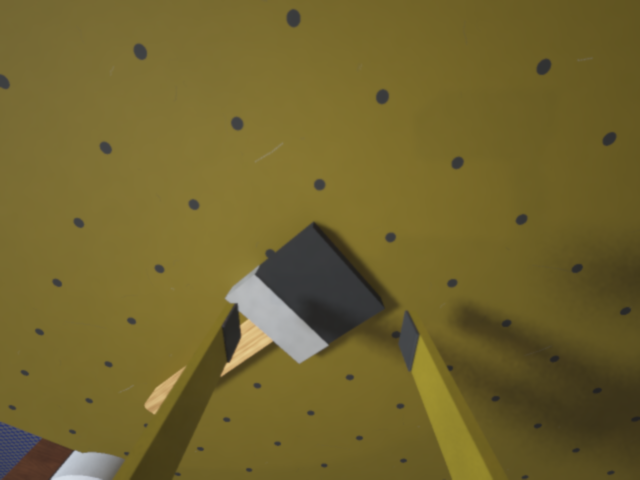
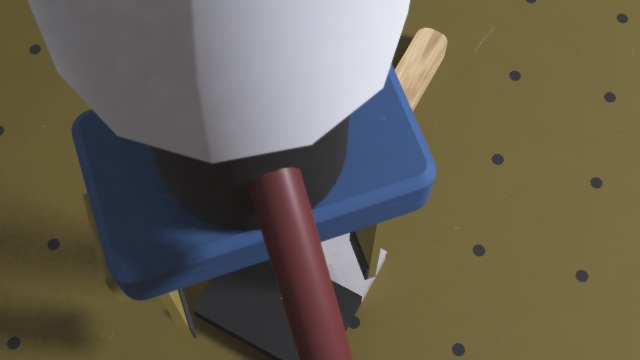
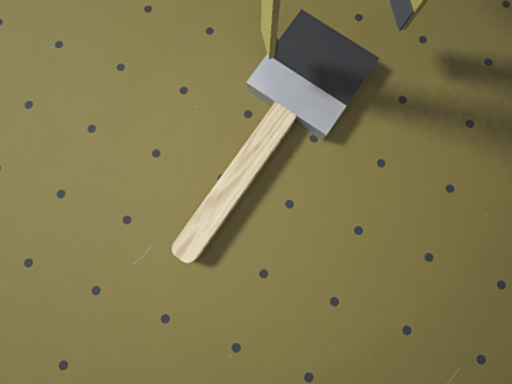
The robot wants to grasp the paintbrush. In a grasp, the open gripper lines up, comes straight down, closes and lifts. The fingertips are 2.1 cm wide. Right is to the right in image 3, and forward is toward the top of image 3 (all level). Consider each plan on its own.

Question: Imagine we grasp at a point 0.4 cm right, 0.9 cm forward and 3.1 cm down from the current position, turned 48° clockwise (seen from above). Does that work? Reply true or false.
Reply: true

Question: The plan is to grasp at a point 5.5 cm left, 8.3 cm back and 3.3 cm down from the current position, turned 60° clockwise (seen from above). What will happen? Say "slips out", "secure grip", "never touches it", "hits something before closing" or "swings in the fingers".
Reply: secure grip

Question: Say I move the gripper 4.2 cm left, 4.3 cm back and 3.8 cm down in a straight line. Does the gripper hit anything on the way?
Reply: Yes.

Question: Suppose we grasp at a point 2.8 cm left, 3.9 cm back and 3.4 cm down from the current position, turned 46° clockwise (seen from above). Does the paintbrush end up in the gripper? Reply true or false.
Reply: true

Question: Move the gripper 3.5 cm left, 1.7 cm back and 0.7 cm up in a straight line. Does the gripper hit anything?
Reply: No.

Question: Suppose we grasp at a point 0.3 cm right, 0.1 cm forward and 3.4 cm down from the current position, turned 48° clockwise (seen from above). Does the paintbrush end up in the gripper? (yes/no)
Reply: yes

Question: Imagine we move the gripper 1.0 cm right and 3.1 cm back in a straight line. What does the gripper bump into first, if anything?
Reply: Nothing

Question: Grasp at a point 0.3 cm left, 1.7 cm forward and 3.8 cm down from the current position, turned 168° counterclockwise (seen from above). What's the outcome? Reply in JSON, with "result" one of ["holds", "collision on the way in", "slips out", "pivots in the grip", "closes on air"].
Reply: {"result": "slips out"}

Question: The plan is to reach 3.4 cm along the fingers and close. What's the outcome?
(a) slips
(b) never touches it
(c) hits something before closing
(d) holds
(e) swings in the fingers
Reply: c

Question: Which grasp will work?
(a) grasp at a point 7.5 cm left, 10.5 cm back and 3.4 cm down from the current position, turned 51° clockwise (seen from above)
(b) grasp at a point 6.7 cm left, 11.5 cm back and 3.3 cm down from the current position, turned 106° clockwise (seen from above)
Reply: (a)

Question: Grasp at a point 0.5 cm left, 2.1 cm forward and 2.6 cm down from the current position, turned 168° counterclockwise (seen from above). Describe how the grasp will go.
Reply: The fingers miss it, and close on air.

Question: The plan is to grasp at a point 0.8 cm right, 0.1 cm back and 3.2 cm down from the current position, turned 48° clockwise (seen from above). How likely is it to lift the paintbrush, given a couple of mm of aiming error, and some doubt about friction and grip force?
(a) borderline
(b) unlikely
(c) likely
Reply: a

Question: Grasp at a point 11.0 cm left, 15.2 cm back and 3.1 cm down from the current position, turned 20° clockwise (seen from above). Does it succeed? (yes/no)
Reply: no

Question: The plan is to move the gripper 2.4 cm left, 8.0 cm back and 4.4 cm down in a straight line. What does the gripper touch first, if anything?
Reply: The paintbrush
